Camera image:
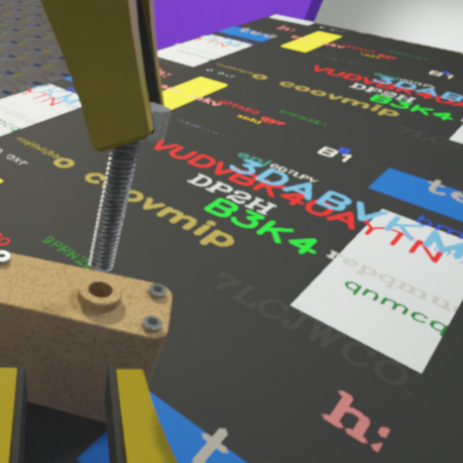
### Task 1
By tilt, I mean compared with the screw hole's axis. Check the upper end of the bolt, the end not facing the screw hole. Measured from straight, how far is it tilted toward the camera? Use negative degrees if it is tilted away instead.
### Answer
-11°

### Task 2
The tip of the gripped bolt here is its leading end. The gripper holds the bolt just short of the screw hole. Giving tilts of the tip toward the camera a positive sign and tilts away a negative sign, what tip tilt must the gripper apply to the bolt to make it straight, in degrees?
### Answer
-11°

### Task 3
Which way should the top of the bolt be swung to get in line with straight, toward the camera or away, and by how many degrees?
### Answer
Toward the camera, 11°

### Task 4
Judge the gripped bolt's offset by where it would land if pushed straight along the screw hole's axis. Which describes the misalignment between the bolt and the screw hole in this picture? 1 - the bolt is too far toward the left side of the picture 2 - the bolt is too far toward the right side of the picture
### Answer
1
